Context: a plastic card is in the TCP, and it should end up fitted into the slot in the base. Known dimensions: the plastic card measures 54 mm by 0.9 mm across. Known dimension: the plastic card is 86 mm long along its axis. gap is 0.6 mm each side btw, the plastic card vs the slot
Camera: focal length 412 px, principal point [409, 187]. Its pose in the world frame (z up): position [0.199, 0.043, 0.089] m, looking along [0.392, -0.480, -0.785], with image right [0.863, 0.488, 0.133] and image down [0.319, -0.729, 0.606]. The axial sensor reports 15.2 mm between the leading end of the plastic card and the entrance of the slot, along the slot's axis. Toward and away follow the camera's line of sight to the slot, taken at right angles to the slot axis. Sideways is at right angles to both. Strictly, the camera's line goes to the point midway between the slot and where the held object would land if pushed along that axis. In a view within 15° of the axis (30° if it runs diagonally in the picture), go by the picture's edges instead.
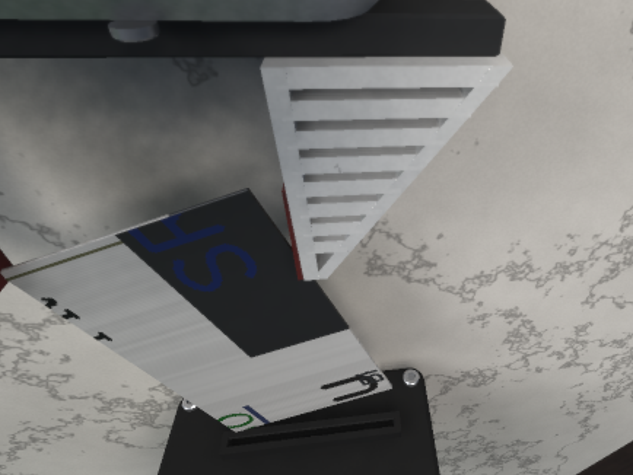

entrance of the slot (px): [313, 431]
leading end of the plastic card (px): [313, 409]
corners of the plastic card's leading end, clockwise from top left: [240, 428], [388, 387], [388, 389], [239, 431]
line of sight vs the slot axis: 24°
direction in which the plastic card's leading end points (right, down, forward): [0.29, 0.73, 0.62]
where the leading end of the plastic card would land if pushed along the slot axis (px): [317, 430]
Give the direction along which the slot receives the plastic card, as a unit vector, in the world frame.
[0.45, -0.89, 0.00]
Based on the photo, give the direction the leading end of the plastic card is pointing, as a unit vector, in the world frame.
[0.73, -0.69, 0.00]
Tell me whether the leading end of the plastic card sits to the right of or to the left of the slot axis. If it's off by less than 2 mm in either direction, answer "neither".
neither
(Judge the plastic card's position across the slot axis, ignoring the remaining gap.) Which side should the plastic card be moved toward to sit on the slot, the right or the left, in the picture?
left
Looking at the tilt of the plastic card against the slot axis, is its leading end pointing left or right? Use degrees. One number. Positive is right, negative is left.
19
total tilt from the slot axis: 19°
